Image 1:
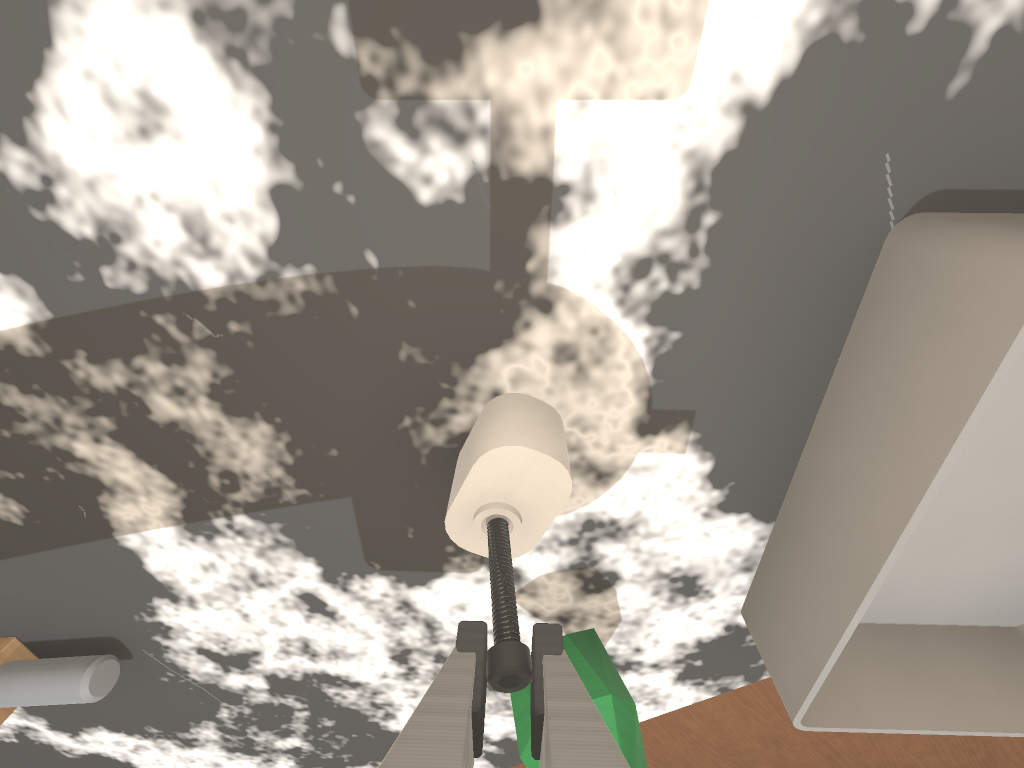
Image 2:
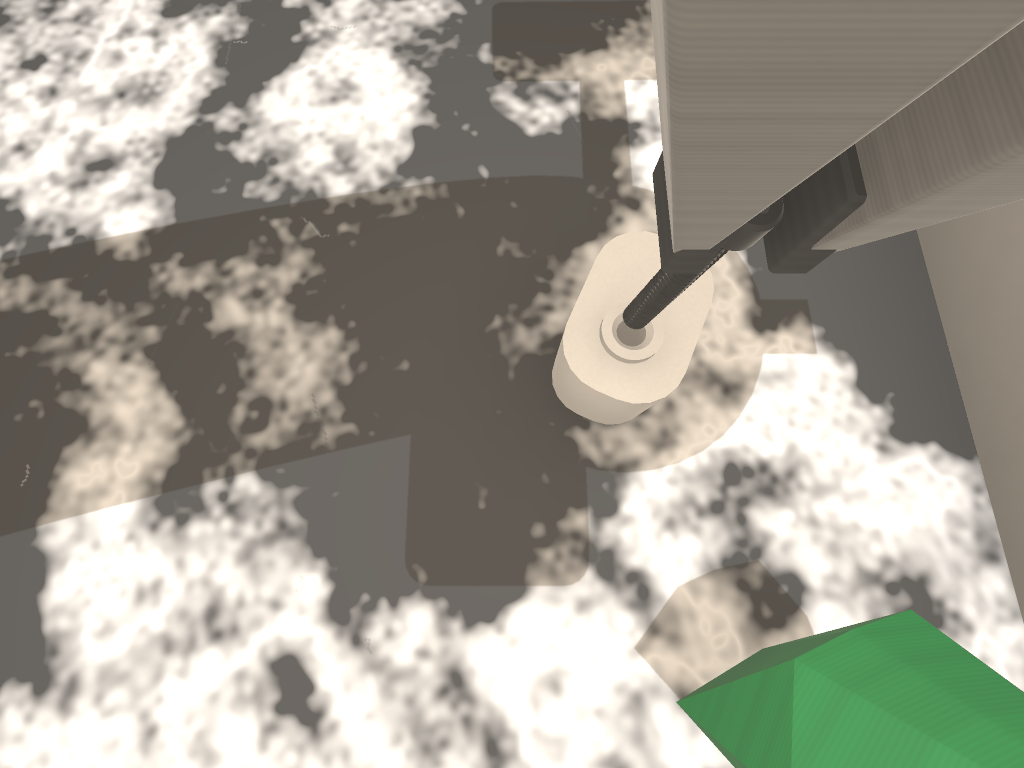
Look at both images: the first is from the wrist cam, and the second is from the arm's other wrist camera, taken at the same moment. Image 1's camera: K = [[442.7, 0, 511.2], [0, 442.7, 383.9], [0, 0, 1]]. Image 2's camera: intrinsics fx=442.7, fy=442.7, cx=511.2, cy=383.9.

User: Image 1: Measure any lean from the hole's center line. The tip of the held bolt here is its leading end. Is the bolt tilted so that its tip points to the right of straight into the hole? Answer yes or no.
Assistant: no
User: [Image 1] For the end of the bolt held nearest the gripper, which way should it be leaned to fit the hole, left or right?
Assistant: left
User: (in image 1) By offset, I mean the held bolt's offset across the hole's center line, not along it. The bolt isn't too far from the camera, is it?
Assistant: No, it isn't.
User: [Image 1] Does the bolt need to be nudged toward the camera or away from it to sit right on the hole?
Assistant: Away from it
